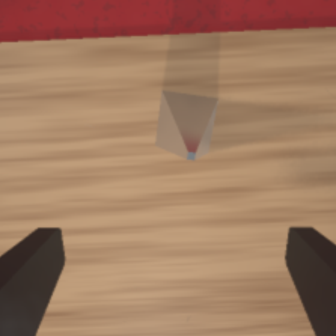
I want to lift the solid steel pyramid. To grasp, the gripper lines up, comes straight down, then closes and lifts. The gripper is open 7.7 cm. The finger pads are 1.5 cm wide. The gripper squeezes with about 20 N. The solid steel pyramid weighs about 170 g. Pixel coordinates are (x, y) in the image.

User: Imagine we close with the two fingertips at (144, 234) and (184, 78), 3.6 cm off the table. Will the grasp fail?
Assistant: No
